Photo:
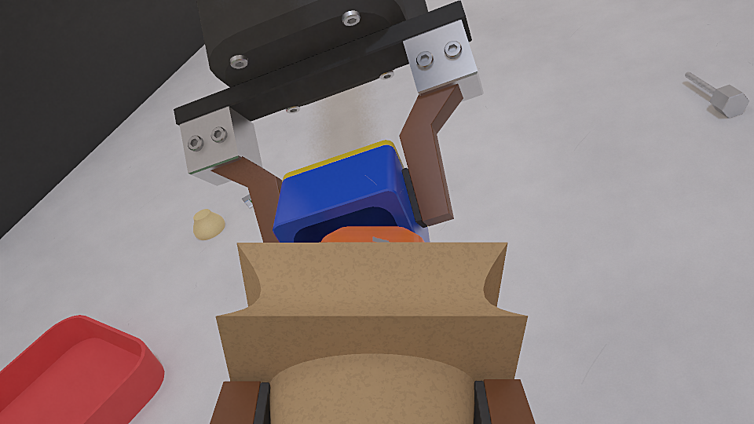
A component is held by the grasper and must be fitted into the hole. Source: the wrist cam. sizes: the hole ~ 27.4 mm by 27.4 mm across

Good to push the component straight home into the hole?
No. Twist the component 21 degrees counterclockwise, as seen from its tail end. Move the component 4 mm left and 2 mm away from the camera. Then push it straight in.
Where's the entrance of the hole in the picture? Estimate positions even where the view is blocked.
(356, 255)
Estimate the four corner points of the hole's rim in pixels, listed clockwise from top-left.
(286, 233), (386, 201), (421, 276), (329, 303)
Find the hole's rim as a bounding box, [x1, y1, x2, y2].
[286, 201, 421, 303]
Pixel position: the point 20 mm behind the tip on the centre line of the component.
(372, 312)
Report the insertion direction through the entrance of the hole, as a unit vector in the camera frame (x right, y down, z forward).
[-0.01, -0.60, 0.80]
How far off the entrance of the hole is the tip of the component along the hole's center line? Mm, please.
2 mm
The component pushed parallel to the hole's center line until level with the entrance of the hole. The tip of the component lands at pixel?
(372, 250)
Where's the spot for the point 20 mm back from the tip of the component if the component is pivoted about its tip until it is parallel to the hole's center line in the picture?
(373, 312)
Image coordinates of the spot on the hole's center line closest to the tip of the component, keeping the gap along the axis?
(355, 261)
